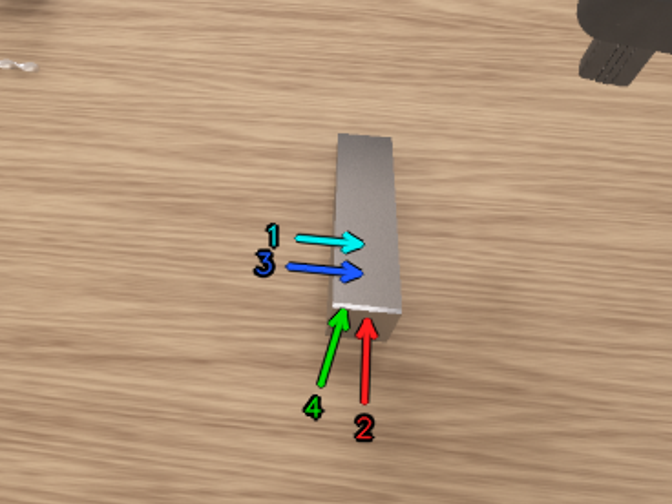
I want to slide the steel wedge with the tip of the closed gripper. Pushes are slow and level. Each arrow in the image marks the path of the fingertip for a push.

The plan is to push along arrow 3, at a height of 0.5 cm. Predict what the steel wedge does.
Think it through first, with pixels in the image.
The push goes from [289, 266] to [358, 273].
In the image, it goes mostly right.
The center of mass is at [362, 249]. Projected to the push's height, it's at [360, 256].
The push's line passes below the center of mass.
Pushing right, below the center of mass, turns it counterclockwise.
Answer: It slides, and turns counterclockwise by about 20° (seen from above).
